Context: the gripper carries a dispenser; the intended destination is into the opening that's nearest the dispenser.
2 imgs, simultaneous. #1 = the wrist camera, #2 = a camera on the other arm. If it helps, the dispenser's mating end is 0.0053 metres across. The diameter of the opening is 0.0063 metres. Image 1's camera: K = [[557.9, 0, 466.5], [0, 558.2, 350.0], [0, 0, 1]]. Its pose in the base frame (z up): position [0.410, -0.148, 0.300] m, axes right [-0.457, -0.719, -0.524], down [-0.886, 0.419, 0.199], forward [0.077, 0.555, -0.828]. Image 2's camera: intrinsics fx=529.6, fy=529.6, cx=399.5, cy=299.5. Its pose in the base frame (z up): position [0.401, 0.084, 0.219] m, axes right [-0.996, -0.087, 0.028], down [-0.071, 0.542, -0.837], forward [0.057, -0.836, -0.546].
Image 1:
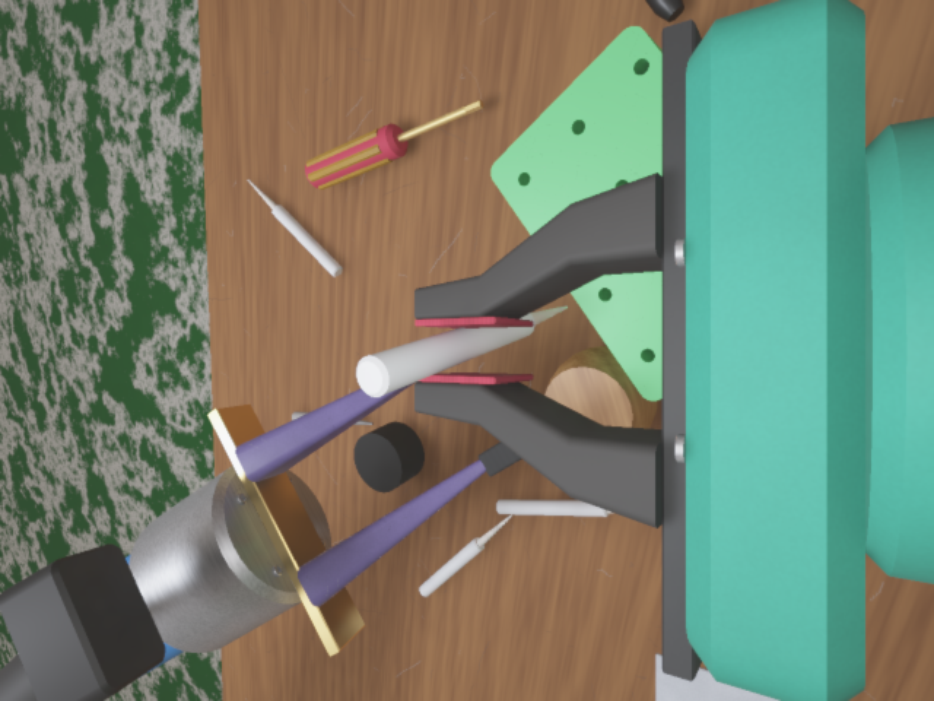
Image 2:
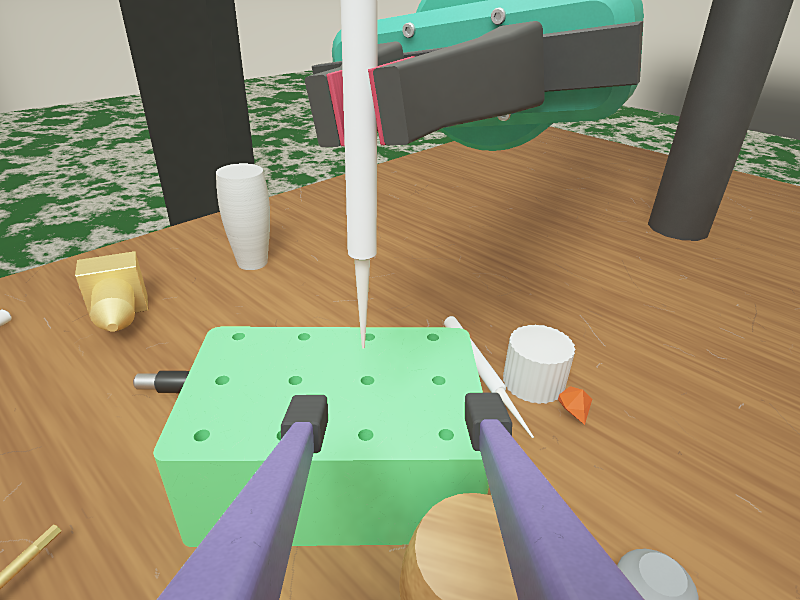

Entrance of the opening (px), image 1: (605, 294)
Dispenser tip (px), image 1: (566, 307)
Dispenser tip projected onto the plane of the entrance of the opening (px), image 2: (364, 434)
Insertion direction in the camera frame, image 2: [-0.03, 0.84, 0.55]
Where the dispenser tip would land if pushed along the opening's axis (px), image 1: (604, 293)
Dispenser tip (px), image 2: (363, 347)
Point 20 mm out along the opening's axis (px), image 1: (589, 300)
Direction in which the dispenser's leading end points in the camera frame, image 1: [0.52, -0.20, 0.83]
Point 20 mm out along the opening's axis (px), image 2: (365, 398)
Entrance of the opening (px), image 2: (365, 434)
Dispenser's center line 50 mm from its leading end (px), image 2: (361, 218)
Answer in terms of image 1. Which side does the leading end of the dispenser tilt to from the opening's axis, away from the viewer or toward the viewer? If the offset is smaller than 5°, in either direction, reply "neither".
neither
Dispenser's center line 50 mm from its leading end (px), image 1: (505, 329)
